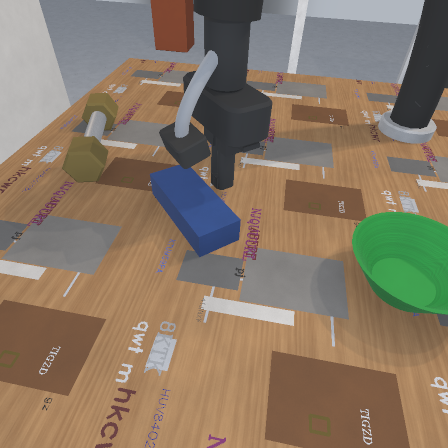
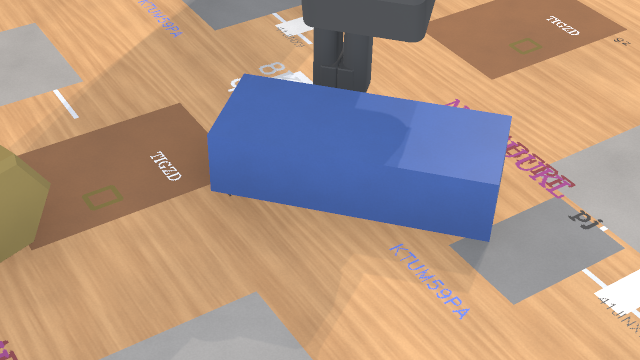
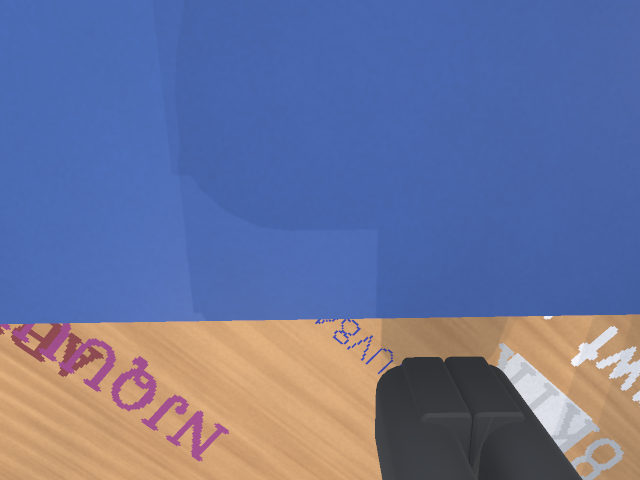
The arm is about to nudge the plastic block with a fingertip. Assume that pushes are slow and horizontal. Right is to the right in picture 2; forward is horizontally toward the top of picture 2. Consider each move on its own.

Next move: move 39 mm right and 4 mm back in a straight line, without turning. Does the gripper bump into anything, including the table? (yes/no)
no

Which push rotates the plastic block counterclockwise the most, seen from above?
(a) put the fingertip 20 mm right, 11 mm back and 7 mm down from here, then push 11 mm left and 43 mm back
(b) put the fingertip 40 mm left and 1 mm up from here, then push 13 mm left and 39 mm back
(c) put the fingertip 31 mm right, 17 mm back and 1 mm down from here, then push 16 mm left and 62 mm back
(b)

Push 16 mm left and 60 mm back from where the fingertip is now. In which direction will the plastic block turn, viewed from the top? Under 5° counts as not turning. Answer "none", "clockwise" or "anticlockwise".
anticlockwise

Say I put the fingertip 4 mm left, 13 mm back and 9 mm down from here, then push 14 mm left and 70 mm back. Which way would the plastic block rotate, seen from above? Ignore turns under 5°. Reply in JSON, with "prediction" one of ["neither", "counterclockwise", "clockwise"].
{"prediction": "counterclockwise"}

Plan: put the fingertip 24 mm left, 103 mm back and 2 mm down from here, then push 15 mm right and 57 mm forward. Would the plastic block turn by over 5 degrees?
Yes.

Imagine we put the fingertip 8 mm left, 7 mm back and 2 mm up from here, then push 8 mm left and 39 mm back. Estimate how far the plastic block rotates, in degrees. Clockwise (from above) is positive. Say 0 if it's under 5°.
-21
